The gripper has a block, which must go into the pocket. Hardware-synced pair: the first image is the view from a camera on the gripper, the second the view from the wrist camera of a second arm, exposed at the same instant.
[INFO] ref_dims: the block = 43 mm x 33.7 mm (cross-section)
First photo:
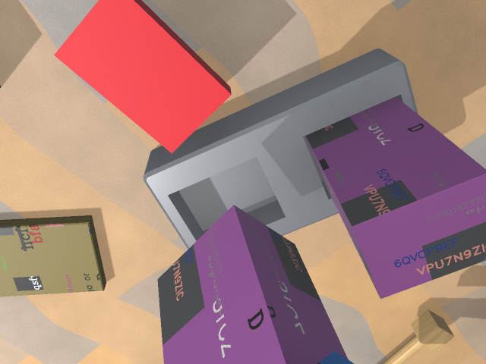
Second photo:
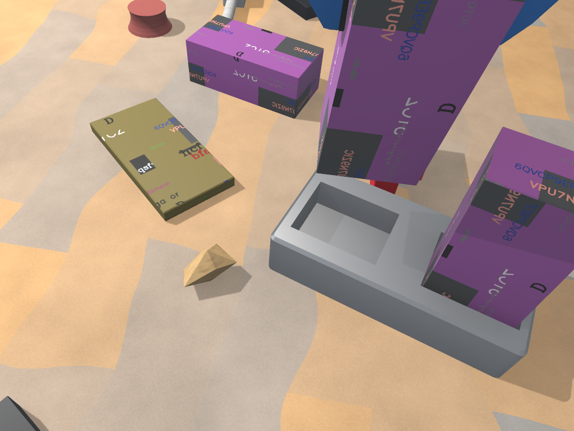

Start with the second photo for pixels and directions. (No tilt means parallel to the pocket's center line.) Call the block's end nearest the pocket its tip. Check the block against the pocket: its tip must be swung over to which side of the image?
Right
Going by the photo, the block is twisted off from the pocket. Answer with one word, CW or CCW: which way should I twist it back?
CW
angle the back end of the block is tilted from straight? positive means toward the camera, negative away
+10°
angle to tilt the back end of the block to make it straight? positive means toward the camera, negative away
-10°
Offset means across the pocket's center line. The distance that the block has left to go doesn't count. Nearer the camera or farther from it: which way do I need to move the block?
Nearer the camera.
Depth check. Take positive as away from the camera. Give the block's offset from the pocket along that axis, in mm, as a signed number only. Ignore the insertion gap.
+4.3
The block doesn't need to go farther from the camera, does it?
No, it doesn't.
